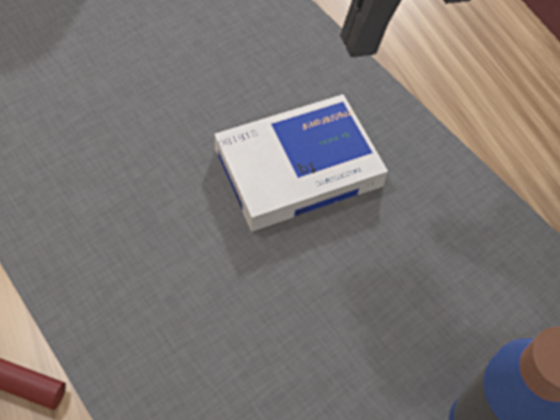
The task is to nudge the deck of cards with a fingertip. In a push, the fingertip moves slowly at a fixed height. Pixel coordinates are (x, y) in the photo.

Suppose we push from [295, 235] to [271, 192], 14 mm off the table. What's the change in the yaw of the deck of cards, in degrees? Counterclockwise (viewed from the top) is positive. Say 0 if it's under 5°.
-17
